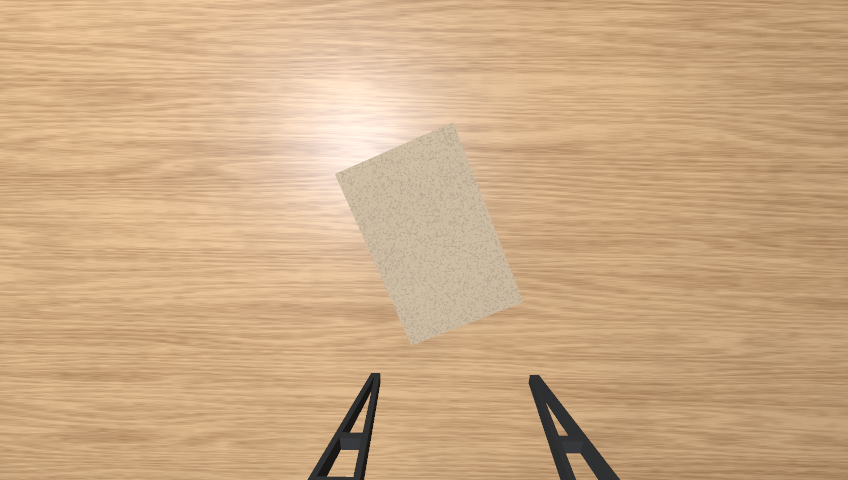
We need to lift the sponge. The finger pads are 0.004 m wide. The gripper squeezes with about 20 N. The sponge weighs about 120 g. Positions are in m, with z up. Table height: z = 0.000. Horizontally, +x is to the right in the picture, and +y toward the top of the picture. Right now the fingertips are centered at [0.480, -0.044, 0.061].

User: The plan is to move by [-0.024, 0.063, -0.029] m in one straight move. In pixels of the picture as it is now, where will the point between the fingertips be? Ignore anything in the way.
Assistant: [399, 214]

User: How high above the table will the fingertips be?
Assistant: 0.032 m

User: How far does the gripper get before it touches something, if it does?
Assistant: All the way
